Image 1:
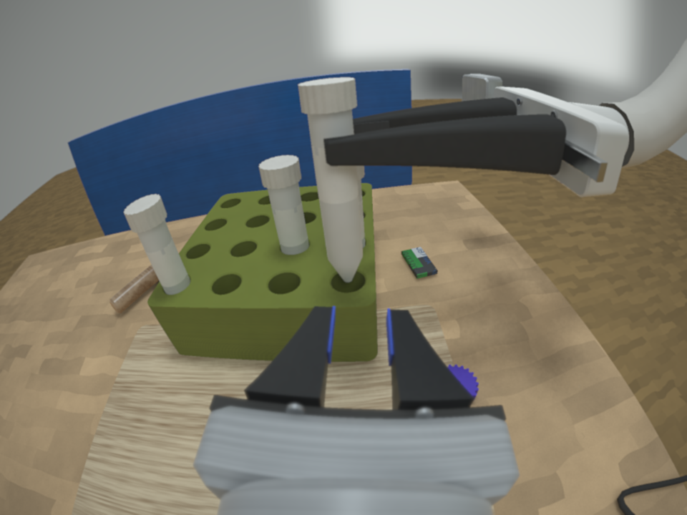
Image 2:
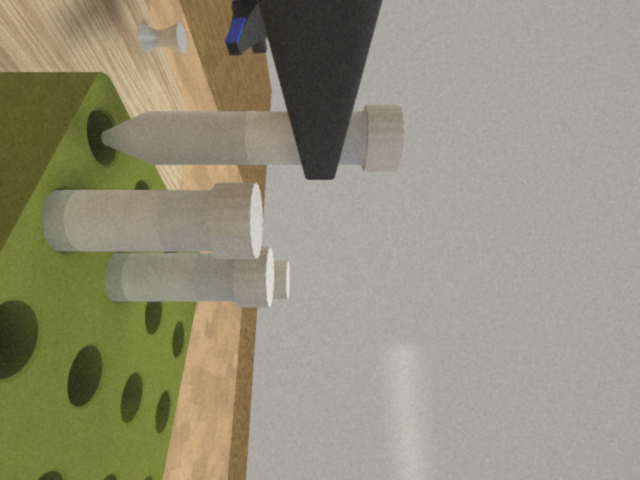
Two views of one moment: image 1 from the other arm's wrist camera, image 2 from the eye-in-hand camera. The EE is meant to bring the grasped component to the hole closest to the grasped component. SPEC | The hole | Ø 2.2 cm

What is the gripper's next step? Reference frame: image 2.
It's lined up and straight, so slide it straight in.
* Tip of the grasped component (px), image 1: [347, 279]
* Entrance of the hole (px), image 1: [348, 279]
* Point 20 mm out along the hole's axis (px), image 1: [345, 254]
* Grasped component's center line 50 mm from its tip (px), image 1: [340, 209]
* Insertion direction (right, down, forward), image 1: [0.08, 0.80, 0.59]
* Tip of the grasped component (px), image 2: [105, 138]
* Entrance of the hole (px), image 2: [104, 137]
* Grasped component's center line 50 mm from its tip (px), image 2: [227, 138]
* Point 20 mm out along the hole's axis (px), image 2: [153, 138]
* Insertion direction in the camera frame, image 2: [-1.00, 0.00, 0.00]
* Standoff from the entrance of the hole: 0.2 mm
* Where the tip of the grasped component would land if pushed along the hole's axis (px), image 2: [104, 138]
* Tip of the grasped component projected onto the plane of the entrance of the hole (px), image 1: [348, 279]
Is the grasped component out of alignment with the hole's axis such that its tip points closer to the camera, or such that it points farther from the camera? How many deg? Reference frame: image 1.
0.0°
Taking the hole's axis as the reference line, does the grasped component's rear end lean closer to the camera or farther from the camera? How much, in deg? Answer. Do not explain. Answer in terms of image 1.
0.0°
